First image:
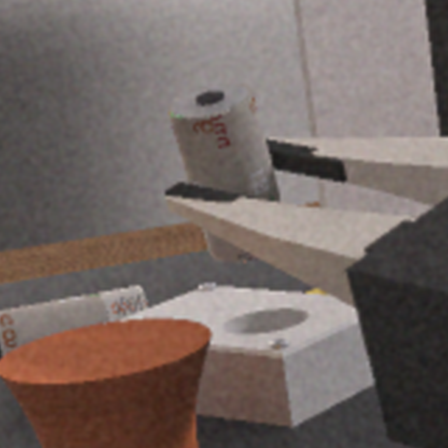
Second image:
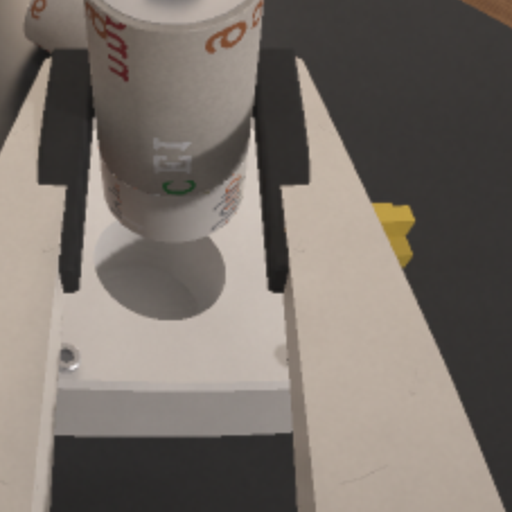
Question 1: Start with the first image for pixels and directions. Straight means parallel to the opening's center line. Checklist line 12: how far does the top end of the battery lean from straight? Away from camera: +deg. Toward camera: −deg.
-12.7°
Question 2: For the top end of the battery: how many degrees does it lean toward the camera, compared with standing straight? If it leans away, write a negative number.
+12.7°
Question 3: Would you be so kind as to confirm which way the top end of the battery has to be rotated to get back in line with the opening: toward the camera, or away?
Away
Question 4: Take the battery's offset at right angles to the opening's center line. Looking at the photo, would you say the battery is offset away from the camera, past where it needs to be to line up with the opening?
No
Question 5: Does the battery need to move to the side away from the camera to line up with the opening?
Yes
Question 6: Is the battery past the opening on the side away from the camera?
No
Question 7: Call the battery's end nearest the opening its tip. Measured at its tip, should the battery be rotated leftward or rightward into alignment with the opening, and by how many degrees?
Leftward, 6.6°
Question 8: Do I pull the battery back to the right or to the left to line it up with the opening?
right
